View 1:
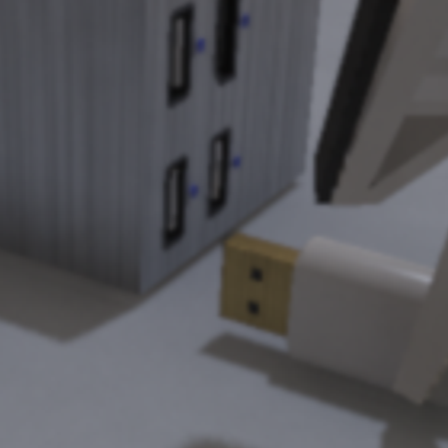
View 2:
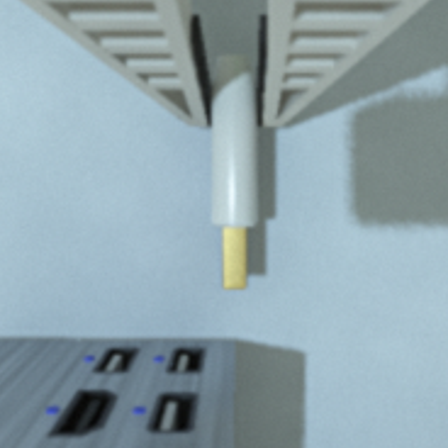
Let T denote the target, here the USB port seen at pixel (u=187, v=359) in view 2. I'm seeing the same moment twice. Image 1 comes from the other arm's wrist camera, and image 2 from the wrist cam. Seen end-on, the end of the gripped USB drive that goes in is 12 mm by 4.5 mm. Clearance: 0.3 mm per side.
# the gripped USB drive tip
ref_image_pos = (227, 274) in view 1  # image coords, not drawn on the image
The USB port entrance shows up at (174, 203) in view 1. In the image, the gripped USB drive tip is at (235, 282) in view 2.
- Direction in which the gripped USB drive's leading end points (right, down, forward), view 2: [0.00, 0.99, 0.13]
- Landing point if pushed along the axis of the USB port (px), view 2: (234, 353)
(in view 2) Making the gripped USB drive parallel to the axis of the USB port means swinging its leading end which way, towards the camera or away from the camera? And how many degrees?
0 degrees
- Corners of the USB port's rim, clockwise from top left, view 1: (167, 170), (185, 158), (182, 234), (164, 247)
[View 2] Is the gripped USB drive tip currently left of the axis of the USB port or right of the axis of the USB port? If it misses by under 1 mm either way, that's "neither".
Right
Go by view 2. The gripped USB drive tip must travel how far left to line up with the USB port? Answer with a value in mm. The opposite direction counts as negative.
+9
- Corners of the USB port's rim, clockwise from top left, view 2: (177, 348), (202, 349), (198, 372), (169, 371)
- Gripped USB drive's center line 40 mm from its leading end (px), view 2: (234, 73)
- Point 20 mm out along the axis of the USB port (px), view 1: (292, 238)
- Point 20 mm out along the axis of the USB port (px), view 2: (186, 258)
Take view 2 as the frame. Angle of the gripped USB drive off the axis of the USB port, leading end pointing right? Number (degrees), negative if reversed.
+1
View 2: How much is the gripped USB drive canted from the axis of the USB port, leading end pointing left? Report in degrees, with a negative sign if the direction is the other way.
-1
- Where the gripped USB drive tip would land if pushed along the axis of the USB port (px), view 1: (141, 247)
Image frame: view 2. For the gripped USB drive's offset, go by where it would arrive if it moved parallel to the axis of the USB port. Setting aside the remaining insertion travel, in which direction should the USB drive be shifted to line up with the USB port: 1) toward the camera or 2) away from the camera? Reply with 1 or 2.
1
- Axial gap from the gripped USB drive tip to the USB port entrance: 15 mm
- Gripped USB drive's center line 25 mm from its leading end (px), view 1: (386, 322)
